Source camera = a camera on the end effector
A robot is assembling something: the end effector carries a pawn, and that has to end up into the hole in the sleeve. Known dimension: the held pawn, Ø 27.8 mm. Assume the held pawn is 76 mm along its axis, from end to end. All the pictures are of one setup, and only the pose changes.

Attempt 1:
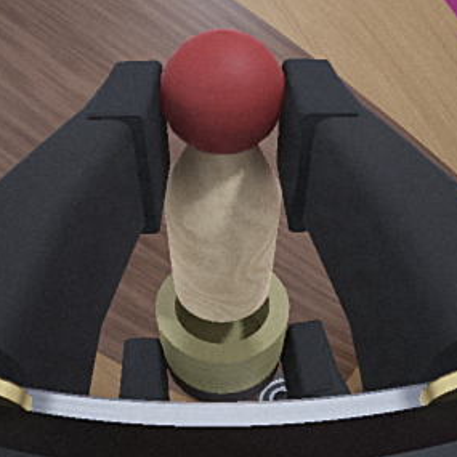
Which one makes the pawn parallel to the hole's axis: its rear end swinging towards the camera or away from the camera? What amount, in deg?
away, 3°
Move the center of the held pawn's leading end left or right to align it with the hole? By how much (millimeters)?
left, 0.1 mm
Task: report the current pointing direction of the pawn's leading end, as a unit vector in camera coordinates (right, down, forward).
[0.00, 0.81, 0.59]

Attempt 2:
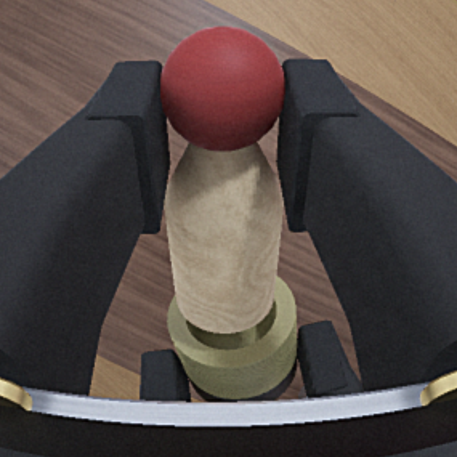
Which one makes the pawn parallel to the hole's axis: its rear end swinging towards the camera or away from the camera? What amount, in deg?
away, 2°
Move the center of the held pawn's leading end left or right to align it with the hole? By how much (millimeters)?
right, 0.6 mm
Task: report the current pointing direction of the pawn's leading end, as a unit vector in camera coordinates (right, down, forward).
[0.01, 0.85, 0.52]
